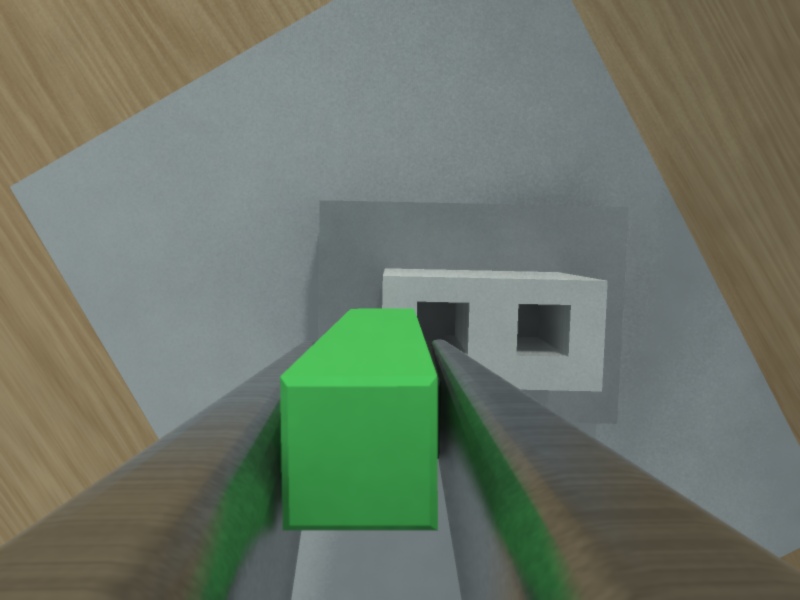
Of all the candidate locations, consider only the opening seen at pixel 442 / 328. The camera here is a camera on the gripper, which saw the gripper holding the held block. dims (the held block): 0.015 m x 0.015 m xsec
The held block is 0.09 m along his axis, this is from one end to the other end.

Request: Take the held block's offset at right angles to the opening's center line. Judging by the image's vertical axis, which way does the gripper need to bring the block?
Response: Down

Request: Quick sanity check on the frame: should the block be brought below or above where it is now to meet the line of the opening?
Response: Below

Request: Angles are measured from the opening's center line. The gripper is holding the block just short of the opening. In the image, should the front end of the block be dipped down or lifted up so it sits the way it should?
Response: up

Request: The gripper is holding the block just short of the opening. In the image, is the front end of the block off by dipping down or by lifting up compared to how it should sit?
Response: down

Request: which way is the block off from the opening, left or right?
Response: left
